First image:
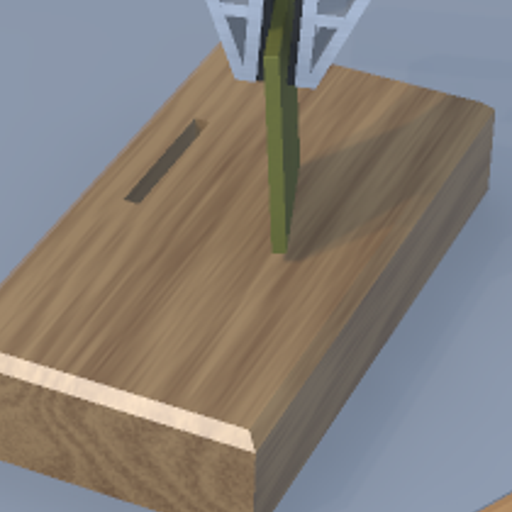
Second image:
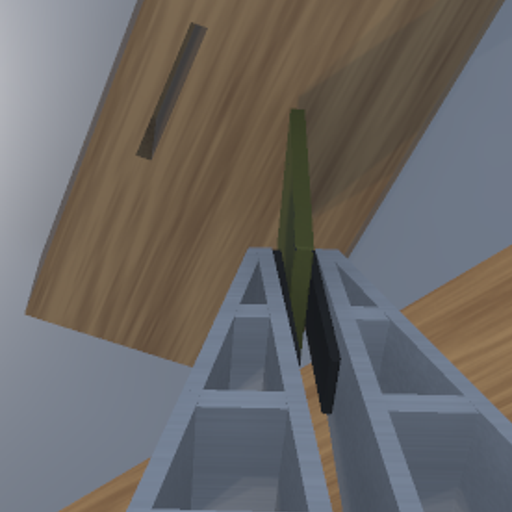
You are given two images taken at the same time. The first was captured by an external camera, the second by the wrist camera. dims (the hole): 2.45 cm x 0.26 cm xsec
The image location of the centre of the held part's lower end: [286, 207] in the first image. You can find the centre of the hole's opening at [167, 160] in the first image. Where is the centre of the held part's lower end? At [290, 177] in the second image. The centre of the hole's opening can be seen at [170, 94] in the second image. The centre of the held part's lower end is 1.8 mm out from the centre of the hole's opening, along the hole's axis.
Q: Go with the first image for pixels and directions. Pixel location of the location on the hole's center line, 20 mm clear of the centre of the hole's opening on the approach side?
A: [169, 45]
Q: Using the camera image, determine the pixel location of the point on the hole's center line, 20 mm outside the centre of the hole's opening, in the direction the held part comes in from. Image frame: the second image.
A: [162, 172]
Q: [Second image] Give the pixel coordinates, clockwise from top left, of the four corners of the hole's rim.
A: [191, 22], [207, 28], [151, 160], [135, 155]
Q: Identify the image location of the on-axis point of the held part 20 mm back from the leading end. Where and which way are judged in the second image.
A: [293, 262]
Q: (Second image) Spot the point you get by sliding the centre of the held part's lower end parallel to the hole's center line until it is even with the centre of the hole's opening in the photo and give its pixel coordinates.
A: [289, 170]
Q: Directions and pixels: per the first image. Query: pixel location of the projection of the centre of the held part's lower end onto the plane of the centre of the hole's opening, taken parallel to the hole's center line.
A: [285, 217]
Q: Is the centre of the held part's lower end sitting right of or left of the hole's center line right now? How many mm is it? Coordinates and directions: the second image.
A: right, 17.6 mm
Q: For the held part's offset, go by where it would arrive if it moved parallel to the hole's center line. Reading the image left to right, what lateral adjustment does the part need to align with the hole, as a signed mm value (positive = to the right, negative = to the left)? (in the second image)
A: -17.6 mm
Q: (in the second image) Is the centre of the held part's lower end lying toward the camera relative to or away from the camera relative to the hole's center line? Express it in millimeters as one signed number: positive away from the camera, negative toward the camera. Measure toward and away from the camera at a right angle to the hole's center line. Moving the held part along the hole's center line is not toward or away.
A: 14.1
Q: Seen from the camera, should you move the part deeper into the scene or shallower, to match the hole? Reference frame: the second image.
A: Shallower
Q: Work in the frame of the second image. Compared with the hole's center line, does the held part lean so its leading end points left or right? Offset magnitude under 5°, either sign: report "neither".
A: neither
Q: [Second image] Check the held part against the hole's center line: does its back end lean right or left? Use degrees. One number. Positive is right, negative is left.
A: -3.8
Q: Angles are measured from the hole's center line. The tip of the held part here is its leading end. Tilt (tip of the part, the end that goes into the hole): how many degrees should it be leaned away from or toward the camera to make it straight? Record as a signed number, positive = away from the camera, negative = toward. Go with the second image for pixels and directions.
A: -1.7°
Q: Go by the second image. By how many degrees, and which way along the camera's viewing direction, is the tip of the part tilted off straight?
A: 1.7° away from the camera
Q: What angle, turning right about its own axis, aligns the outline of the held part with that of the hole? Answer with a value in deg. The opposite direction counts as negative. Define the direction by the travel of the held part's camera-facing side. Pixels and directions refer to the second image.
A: 18.8
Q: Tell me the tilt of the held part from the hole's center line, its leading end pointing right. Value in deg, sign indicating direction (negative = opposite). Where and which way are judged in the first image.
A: 3.8
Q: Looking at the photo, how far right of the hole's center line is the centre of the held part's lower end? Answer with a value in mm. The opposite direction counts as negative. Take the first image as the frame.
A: 17.6
